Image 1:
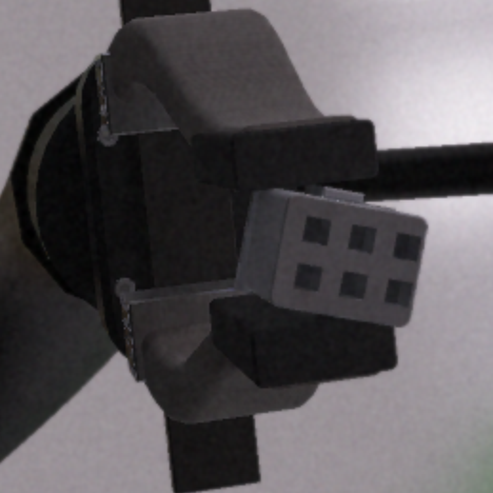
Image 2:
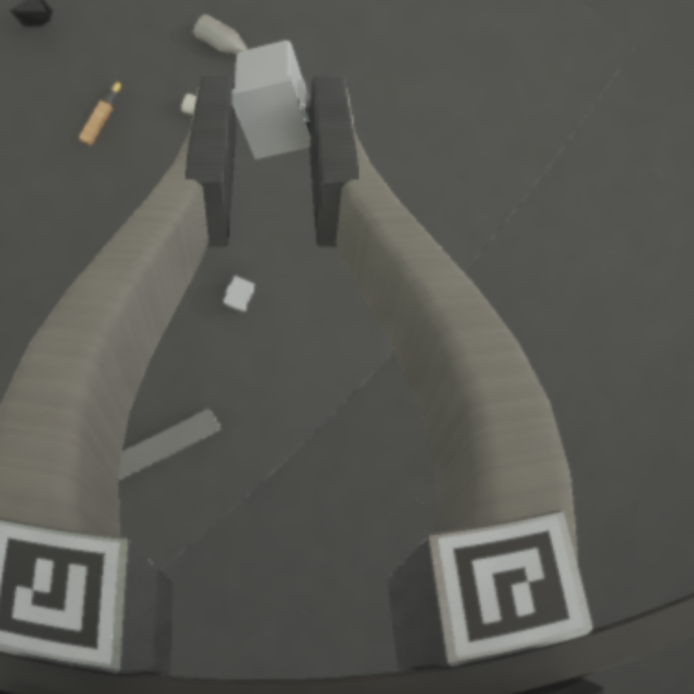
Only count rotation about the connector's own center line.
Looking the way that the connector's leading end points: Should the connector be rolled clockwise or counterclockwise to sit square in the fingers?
Clockwise
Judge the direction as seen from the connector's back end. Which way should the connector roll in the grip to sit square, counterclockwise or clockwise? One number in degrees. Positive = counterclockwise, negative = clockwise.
-17
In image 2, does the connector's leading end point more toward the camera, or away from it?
Away
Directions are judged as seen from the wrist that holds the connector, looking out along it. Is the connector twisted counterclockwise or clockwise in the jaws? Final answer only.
Counterclockwise
